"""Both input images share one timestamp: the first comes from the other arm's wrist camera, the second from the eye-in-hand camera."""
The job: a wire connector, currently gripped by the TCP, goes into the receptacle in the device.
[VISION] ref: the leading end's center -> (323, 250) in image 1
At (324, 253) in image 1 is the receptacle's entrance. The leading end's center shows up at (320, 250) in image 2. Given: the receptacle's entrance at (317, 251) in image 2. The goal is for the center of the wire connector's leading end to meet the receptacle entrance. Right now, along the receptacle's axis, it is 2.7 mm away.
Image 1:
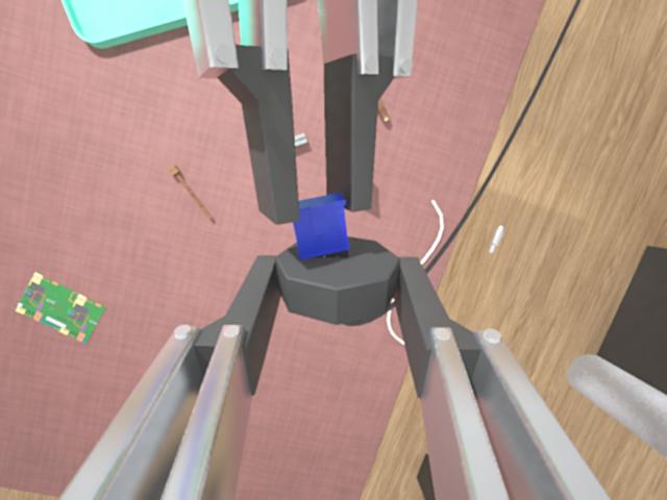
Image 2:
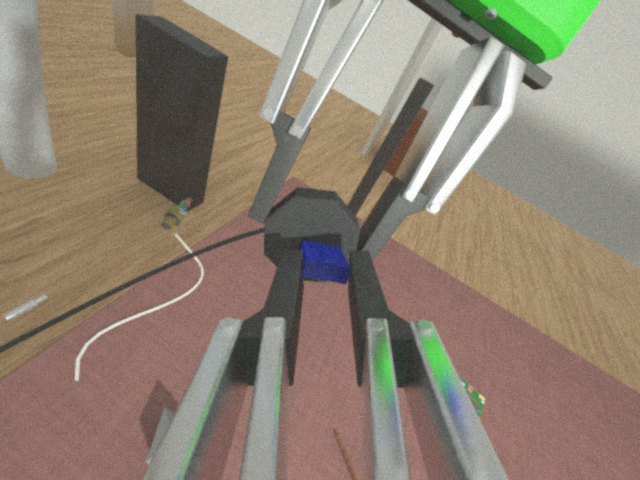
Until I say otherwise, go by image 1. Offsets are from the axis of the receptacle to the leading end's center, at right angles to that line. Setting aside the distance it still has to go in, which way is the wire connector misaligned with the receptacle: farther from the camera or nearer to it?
Nearer
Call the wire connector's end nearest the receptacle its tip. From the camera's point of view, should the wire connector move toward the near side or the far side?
Toward the far side.
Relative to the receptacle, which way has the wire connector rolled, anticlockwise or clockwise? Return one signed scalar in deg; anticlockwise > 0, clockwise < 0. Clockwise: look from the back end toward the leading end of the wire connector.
+12
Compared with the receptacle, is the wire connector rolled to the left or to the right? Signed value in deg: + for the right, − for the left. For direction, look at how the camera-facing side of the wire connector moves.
+12
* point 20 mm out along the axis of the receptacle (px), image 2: (316, 271)
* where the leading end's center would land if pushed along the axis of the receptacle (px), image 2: (320, 248)
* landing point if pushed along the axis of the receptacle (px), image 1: (323, 256)
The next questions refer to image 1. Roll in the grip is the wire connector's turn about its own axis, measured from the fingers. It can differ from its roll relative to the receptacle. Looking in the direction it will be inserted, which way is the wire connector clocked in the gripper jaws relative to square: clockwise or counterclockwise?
Clockwise
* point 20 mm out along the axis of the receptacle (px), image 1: (323, 210)
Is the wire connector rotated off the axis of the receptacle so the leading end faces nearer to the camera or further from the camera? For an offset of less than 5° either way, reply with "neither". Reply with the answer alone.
further
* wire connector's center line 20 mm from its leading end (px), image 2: (325, 269)
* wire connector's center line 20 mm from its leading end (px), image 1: (316, 207)
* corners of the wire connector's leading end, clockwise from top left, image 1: (298, 250), (344, 241), (349, 250), (300, 260)
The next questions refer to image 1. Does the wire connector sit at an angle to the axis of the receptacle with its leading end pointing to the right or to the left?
right
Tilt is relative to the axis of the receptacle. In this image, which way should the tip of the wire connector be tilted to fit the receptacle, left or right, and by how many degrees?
Left, 8 degrees
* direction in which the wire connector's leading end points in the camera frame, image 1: [0.13, 0.86, 0.50]
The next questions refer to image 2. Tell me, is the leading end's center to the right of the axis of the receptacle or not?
yes
